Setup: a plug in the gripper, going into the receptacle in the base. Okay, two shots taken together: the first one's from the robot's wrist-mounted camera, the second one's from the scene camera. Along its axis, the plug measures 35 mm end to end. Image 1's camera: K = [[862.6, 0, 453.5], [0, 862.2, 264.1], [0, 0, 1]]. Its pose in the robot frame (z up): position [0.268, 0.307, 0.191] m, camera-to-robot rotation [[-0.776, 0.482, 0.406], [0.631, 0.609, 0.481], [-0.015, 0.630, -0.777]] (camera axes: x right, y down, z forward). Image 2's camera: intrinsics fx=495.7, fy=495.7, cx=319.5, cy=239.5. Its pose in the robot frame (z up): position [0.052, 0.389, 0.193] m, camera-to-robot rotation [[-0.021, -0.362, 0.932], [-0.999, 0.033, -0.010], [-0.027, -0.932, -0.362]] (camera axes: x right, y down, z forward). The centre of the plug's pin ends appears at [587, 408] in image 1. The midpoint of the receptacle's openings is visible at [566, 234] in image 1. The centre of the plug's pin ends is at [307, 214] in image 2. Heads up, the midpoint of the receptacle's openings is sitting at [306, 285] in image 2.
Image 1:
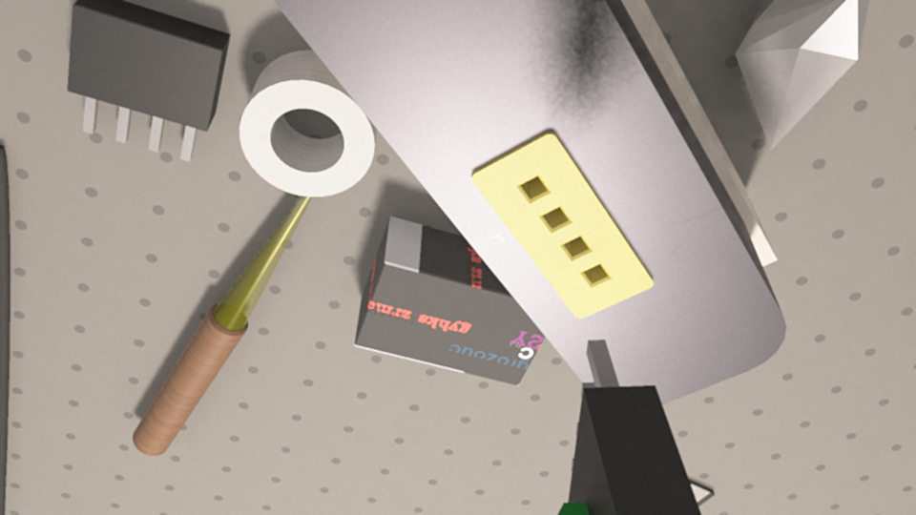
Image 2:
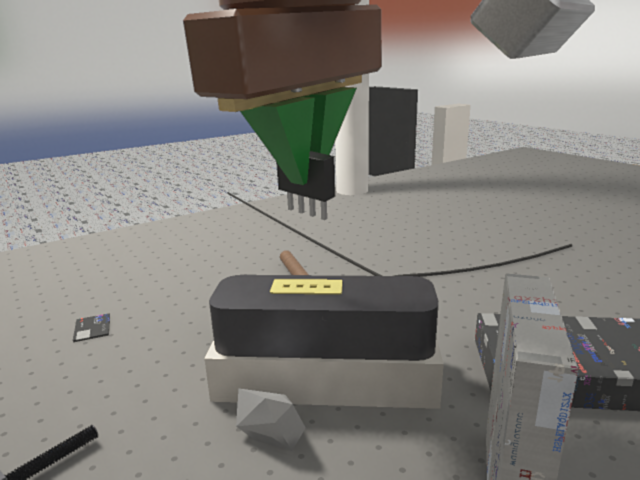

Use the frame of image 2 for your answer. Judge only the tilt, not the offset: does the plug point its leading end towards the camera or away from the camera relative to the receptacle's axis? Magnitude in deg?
5° away
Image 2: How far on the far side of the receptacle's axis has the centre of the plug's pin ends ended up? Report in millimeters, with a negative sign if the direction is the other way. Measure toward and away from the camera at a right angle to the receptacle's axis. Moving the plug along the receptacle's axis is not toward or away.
-0.3
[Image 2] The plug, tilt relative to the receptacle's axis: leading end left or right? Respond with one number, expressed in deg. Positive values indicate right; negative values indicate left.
1
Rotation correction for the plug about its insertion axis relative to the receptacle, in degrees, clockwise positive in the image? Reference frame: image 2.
-34
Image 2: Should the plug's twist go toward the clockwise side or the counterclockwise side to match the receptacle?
counterclockwise
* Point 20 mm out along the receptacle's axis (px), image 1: [576, 305]
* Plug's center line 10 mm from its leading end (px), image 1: [600, 461]
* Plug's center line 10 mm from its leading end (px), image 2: [306, 197]
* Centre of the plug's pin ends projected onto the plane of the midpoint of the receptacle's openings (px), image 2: [310, 286]
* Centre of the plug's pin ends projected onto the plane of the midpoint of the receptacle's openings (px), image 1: [562, 226]
